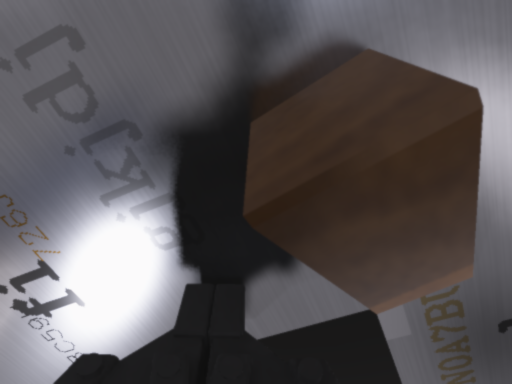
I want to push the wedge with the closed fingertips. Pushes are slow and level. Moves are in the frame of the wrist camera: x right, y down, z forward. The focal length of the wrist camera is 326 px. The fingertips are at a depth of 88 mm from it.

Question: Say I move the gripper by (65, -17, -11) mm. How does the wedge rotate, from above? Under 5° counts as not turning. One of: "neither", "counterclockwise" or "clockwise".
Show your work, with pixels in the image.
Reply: The push goes from (217, 313) to (482, 257).
In the image, it goes mostly right.
The center of mass is at (371, 203). Projected to the push's height, it's at (360, 184).
The push's line passes below the center of mass.
Pushing right, below the center of mass, turns it counterclockwise.
Answer: counterclockwise

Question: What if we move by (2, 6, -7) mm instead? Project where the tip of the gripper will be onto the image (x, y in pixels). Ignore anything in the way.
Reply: (220, 348)
